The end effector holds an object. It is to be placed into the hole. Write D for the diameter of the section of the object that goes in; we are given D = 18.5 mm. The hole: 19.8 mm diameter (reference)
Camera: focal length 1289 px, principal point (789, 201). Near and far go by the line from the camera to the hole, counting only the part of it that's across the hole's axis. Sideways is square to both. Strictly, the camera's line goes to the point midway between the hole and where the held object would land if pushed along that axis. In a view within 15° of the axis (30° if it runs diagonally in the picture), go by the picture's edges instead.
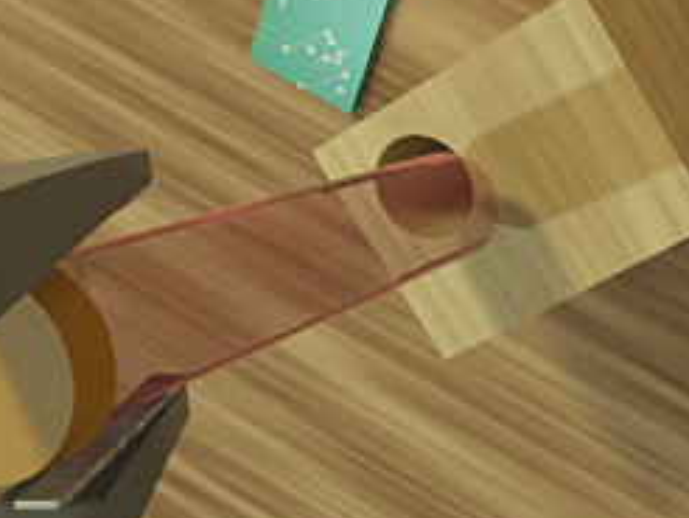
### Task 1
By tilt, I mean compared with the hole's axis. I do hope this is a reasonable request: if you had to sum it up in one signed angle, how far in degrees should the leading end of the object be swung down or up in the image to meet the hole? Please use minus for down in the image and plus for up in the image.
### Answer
+6°
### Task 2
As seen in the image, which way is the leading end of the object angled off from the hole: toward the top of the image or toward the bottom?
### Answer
bottom
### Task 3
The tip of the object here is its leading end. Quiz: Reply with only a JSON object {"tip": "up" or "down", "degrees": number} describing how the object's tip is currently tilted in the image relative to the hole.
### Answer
{"tip": "down", "degrees": 6}
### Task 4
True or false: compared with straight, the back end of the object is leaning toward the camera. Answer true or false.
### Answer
true
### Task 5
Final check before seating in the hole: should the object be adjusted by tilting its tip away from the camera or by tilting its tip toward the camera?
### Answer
It should be adjusted by tilting its tip 7° toward the camera.
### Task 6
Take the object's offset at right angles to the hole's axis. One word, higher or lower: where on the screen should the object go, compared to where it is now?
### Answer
higher
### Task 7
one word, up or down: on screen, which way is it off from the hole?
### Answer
down
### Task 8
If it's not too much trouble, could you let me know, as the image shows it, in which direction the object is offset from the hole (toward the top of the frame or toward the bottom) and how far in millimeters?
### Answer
Toward the bottom of the frame, 5.1 mm
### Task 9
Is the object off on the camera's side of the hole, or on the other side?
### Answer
the camera's side
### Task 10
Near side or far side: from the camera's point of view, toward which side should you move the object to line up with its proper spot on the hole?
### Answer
Far side
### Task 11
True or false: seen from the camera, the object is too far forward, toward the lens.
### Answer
True
